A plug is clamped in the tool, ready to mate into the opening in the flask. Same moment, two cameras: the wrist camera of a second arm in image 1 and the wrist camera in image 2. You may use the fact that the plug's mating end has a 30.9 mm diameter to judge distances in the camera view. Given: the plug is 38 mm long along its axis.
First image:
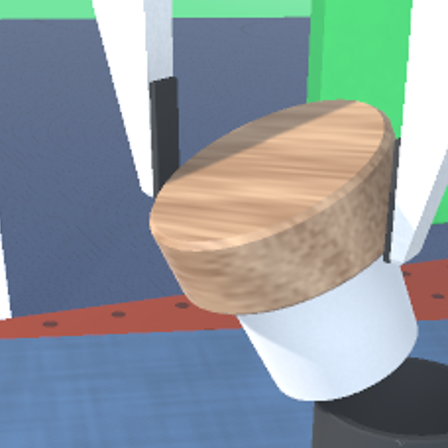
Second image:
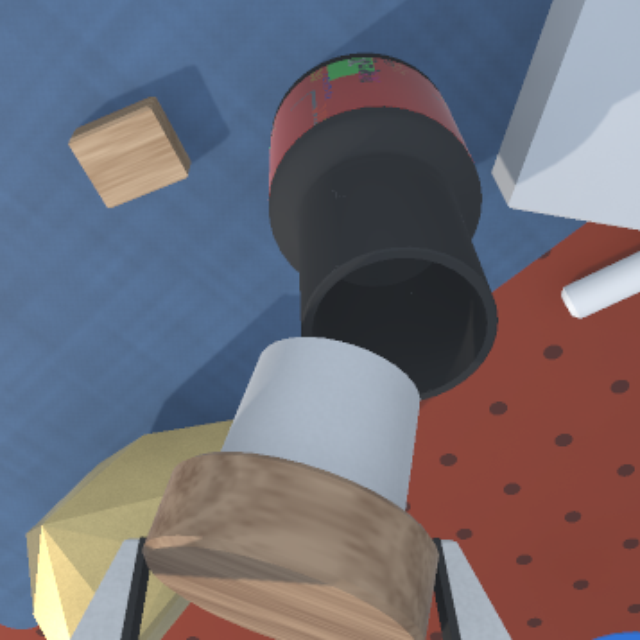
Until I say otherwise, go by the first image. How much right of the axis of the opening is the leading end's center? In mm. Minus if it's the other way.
-12.7
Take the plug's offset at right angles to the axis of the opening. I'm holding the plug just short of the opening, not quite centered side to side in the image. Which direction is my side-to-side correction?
Rightward.
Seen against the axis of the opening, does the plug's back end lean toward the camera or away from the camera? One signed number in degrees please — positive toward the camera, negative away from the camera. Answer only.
12
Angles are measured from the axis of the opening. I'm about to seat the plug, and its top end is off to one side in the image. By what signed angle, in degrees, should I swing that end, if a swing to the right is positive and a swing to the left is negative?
23°
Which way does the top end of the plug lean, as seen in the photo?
Left
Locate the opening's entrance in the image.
(406, 395)
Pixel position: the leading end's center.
(344, 349)
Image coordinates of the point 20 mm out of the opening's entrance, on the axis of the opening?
(418, 296)
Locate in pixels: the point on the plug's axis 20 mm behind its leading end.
(305, 259)
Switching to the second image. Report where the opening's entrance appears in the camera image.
(399, 331)
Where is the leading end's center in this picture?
(337, 384)
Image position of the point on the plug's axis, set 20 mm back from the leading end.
(308, 492)
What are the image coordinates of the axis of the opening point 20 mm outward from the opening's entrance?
(414, 409)
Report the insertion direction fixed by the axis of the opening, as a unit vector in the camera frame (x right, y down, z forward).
[0.02, -0.49, 0.87]
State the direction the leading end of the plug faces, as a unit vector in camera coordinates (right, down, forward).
[0.29, -0.74, 0.61]
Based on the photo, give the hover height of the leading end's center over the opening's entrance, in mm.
8.1 mm
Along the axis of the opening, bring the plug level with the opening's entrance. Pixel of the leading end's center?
(335, 354)
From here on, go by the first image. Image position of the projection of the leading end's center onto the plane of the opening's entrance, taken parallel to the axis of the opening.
(341, 388)
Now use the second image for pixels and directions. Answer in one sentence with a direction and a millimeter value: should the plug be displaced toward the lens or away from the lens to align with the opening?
It should be displaced 3.5 mm toward the lens.
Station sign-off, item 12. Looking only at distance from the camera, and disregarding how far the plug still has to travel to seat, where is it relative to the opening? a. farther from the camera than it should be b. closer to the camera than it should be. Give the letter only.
a
